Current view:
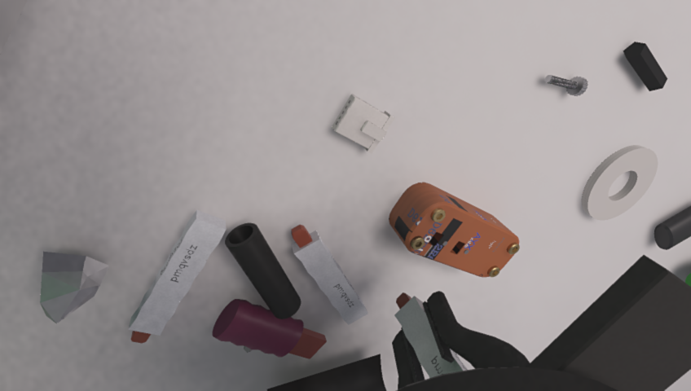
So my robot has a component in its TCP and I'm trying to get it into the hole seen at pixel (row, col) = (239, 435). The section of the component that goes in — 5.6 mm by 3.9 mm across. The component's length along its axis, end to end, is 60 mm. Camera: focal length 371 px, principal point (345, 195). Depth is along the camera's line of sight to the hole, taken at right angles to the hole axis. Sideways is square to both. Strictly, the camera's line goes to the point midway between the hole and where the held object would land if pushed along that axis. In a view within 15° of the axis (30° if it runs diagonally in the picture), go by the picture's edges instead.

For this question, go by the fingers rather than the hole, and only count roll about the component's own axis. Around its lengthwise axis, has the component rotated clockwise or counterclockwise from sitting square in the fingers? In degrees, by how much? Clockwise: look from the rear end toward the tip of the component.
Clockwise, 10 deg
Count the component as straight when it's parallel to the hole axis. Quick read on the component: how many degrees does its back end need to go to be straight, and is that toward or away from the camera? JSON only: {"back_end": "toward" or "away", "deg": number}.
{"back_end": "away", "deg": 7}
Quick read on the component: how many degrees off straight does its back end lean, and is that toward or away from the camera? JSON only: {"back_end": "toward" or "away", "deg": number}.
{"back_end": "toward", "deg": 7}
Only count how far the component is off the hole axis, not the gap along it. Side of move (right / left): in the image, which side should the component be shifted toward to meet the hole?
Right
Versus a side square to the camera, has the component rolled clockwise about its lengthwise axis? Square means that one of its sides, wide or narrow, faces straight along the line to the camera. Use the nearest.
No
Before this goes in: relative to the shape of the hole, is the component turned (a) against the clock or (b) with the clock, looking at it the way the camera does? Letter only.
b
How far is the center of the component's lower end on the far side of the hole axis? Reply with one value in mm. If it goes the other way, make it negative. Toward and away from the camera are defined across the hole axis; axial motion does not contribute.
17
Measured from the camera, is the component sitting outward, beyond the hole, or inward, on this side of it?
Outward
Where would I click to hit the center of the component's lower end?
(401, 296)
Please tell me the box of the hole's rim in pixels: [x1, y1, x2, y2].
[427, 232, 443, 246]
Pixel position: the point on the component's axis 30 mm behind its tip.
(435, 352)
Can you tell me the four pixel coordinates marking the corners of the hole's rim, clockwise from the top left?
(436, 232), (443, 235), (435, 246), (427, 243)
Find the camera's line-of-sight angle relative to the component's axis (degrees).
45 deg
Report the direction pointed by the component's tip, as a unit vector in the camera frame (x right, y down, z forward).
[-0.25, -0.39, 0.88]
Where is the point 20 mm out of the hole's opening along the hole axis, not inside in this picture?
(464, 273)
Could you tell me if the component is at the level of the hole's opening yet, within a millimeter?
Yes
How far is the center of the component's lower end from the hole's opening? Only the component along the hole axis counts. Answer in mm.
0 mm
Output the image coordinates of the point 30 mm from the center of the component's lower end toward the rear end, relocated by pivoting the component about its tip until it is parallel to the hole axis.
(437, 358)
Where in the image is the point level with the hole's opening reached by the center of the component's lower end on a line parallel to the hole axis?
(401, 296)
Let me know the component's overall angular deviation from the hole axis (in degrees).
7 deg
